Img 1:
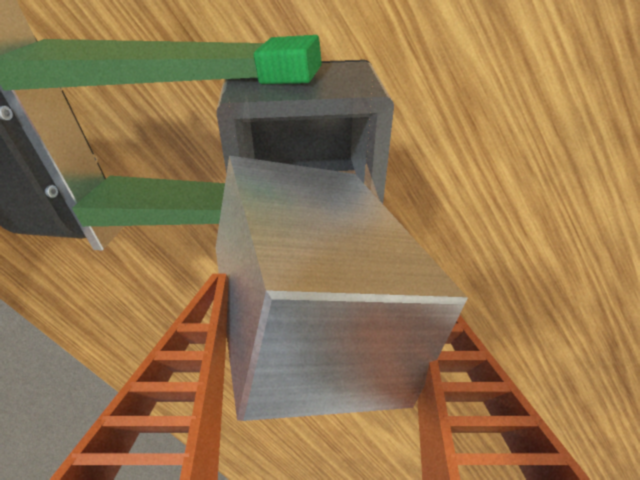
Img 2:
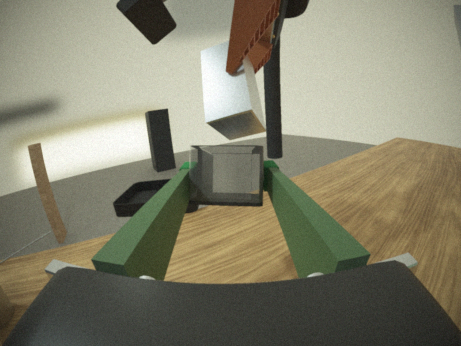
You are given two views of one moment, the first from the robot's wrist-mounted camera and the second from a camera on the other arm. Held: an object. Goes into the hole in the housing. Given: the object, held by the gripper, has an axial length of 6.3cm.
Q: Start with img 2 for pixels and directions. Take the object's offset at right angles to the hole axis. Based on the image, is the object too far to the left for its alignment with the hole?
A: No
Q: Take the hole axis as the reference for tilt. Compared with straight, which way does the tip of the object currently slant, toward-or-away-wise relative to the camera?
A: Toward the camera
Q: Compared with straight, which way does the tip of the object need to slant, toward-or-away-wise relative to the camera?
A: Away from the camera
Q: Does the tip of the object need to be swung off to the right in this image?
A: No.
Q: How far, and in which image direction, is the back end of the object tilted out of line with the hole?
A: 8° to the left
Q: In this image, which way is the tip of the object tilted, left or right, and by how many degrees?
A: Right, 8 degrees
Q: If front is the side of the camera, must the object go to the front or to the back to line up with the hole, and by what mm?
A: To the back, 8.7 mm.
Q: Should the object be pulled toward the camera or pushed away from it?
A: pushed
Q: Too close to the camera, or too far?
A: Too close.
